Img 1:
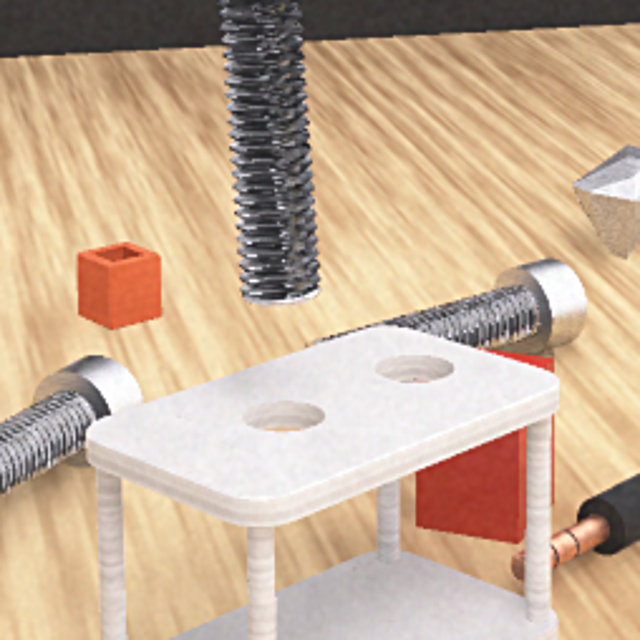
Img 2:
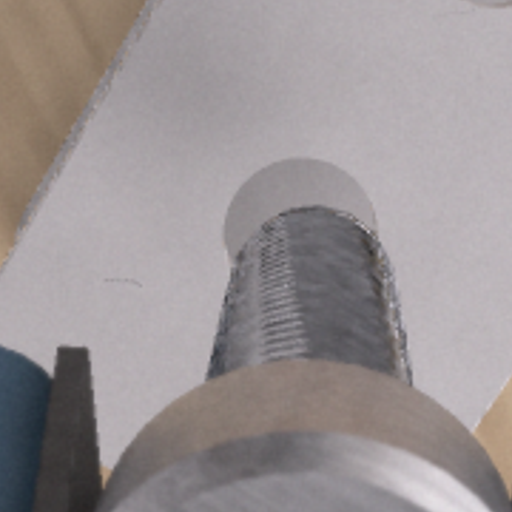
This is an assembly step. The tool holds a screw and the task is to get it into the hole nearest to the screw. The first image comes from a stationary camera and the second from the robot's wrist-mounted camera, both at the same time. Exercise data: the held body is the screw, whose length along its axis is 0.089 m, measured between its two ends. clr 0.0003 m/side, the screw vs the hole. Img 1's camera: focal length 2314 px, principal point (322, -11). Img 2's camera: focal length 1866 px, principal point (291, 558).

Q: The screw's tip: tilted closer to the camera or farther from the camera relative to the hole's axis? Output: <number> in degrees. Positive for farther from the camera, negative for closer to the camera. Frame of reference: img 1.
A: -1

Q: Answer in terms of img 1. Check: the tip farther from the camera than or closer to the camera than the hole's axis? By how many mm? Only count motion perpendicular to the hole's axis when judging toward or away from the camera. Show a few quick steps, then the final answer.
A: Tip at (281, 295), hole at (283, 416)
Gap along the axis ≈ 24.5 mm
Pushed straight in, it lands at (283, 416)
Its miss has a component of 0.0 px closer to the camera
Scale that way ≈ 1.87 px/mm
Offset = 0.0 / 1.87 = 0.0 mm
=> 0.0 mm

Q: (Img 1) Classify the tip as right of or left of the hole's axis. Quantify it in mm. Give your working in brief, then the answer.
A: Tip at (281, 295), hole at (283, 416)
Gap along the axis ≈ 24.5 mm
Pushed straight in, it lands at (283, 416)
Its miss has a component of 0.0 px left
Scale that way ≈ 5.15 px/mm
Offset = 0.0 / 5.15 = 0.0 mm
=> 0.0 mm

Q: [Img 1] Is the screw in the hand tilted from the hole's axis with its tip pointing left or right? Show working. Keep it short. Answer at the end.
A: Tip at (281, 295)
50 mm back along its center line: (262, 39)
If it were straight, that would be at (277, 40)
The difference has a component of 15.3 px left
At about 5.31 px/mm, that's 15.3 / 5.31 = 2.9 mm
Its tail end leans asin(2.9 / 50) = 3° that way, so its tip points right
=> Right
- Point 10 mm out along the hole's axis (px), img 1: (282, 366)
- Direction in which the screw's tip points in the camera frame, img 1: [0.07, 0.98, 0.16]
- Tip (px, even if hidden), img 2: (313, 287)
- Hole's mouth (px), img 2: (300, 235)
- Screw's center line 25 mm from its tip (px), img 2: (311, 354)
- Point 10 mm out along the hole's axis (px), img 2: (305, 255)
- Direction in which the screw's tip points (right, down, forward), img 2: [0.02, -0.35, 0.93]
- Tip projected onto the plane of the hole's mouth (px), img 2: (300, 236)

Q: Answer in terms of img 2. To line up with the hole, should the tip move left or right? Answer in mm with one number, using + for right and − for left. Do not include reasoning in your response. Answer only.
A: 0.0

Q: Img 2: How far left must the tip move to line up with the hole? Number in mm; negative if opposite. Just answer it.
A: 0.0
